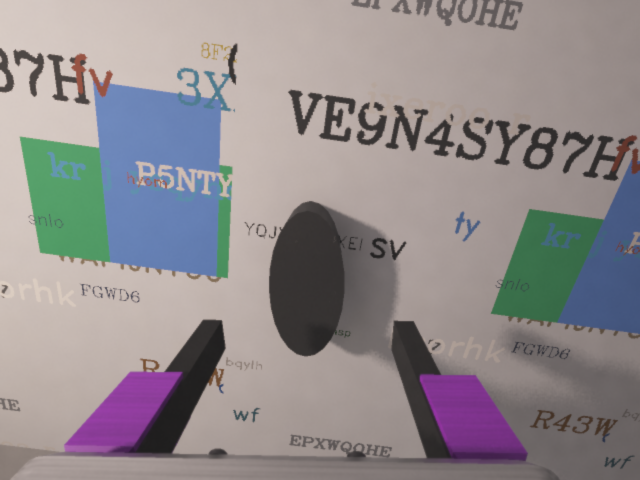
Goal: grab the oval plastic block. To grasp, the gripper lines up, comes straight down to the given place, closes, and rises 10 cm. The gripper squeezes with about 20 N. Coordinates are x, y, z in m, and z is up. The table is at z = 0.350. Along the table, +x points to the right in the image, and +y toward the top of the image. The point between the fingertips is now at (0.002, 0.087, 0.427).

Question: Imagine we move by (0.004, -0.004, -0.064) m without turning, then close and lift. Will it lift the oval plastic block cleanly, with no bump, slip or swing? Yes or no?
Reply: Yes
